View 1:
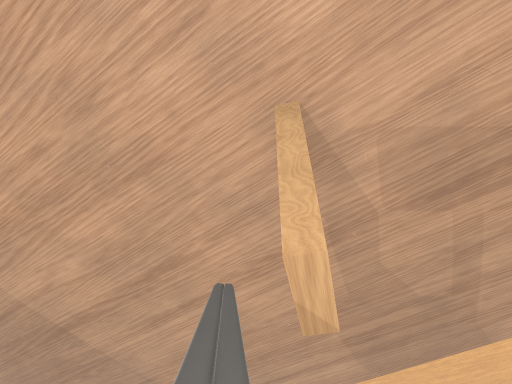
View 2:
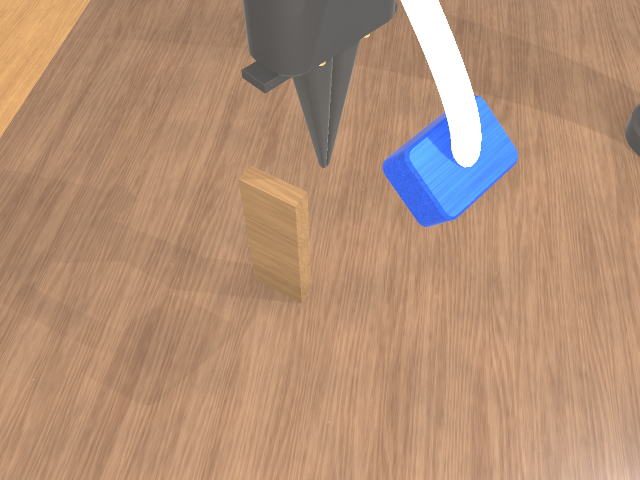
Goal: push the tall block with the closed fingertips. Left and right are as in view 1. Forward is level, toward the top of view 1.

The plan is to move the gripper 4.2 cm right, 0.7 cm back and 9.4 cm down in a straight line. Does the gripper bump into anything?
Yes.
